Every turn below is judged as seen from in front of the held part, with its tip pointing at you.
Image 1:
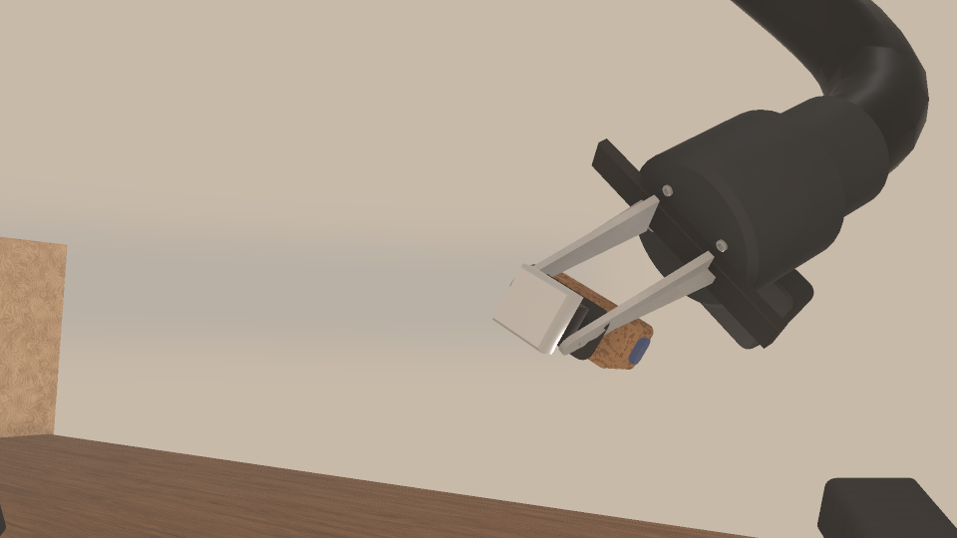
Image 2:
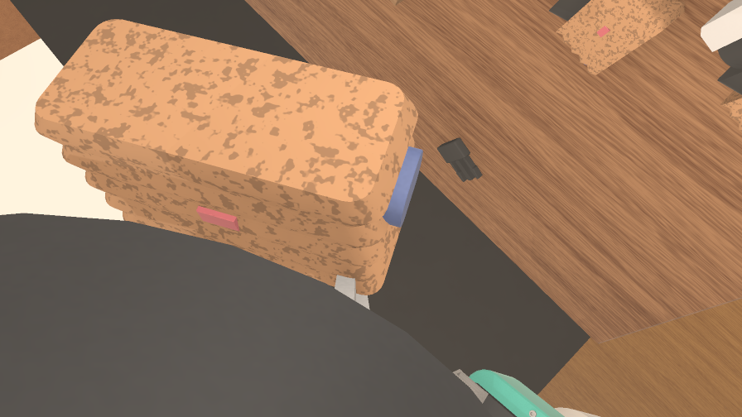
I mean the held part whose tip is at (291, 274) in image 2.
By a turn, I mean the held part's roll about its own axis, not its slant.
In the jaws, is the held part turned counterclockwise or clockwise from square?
Counterclockwise
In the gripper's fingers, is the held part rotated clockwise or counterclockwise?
Counterclockwise
